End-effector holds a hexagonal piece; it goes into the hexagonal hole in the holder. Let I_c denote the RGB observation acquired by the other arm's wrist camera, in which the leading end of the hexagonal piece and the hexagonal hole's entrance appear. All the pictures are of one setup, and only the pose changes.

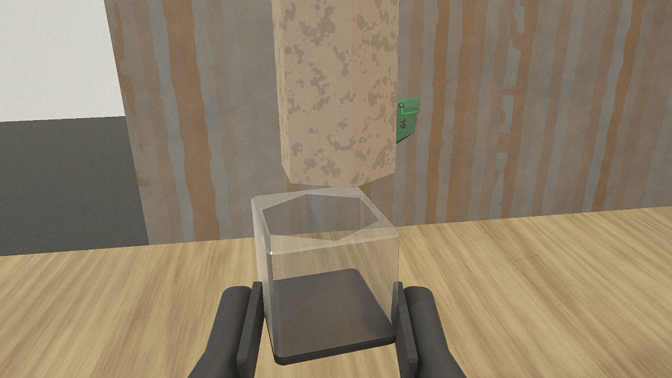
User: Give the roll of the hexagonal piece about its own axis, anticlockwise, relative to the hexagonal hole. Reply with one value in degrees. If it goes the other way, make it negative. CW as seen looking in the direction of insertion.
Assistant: -1
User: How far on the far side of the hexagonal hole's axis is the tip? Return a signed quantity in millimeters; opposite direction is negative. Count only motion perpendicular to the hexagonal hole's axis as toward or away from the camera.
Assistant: -6.4
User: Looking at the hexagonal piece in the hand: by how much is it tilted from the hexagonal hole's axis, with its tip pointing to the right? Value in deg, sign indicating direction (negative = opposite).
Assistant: 0
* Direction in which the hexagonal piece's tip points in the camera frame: [0.02, 0.94, 0.35]
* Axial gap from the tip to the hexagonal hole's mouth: 12.0 mm

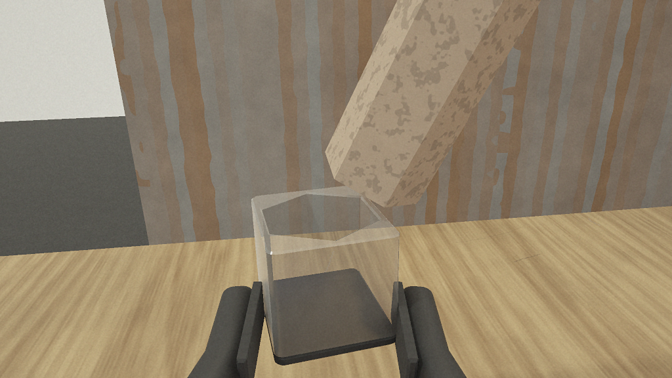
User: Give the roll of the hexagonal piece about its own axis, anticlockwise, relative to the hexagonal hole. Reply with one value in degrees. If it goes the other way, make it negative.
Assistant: -2
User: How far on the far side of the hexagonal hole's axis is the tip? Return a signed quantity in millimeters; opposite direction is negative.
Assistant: +3.1
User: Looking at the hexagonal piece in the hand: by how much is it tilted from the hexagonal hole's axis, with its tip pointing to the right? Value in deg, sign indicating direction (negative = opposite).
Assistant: -25
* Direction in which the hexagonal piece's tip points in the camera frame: [-0.41, 0.80, 0.43]
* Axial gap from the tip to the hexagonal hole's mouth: 6.7 mm

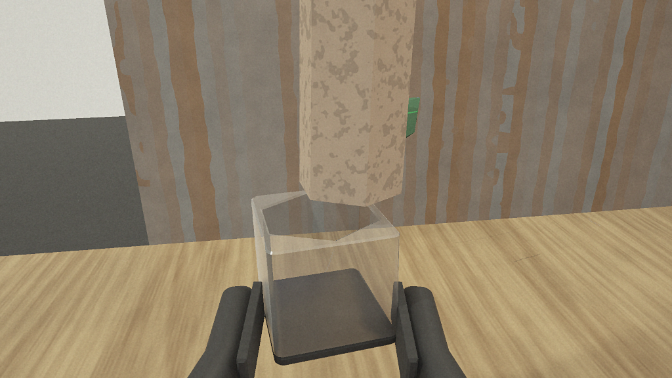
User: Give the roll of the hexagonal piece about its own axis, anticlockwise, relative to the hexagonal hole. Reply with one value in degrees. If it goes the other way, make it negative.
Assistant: 0
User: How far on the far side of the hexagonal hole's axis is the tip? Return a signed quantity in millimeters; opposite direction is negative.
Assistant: +2.8
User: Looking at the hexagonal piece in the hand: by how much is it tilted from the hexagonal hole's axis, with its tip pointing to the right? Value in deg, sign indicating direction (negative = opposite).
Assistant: -3
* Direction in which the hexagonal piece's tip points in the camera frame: [-0.03, 0.94, 0.34]
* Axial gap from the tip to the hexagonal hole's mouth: 4.6 mm

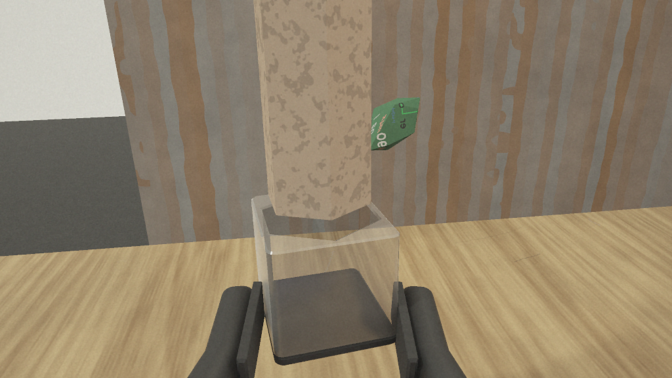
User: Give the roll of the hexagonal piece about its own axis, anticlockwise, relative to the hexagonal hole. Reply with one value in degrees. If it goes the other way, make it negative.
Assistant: 0
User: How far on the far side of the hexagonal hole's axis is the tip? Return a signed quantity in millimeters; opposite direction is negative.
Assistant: 0.0
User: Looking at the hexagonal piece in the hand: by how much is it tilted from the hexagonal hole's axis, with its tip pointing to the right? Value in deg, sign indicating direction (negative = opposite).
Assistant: 0
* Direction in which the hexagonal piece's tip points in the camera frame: [0.02, 0.94, 0.35]
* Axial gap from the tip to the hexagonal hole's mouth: 3.2 mm
